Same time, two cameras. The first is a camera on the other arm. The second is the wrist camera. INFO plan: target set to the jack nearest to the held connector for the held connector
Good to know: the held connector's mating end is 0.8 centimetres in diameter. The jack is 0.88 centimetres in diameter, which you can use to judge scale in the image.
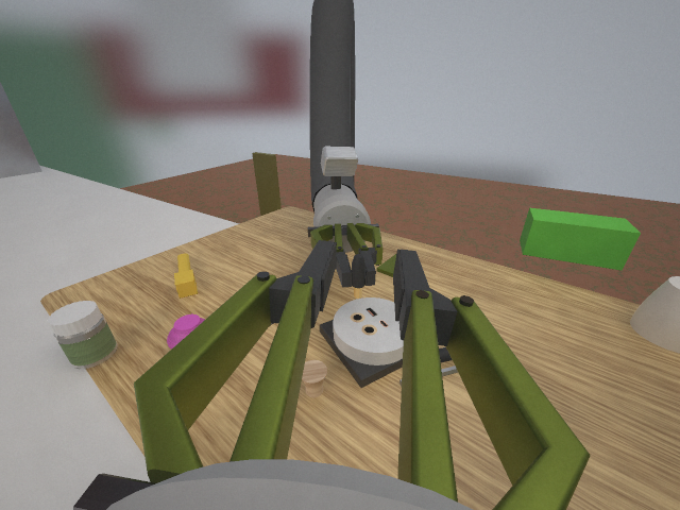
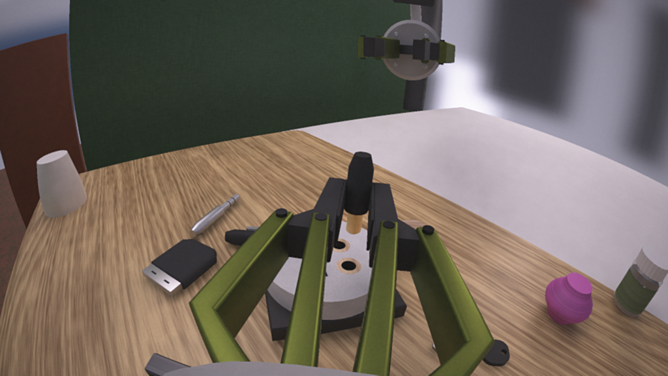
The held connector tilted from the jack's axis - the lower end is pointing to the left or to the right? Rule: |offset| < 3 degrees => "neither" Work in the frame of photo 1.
neither
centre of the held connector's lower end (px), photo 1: (358, 296)
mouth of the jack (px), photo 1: (357, 317)
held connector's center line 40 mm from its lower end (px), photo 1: (358, 259)
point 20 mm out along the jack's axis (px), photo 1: (358, 300)
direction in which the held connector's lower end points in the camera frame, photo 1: [0.01, 0.88, 0.48]
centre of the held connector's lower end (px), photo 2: (353, 231)
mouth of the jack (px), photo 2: (348, 265)
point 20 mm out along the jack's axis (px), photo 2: (352, 238)
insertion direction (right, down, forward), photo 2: [-0.07, 0.89, 0.45]
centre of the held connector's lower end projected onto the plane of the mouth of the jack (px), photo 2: (348, 265)
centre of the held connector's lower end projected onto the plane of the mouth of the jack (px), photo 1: (357, 317)

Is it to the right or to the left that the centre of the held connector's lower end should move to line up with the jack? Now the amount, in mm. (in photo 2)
0 mm
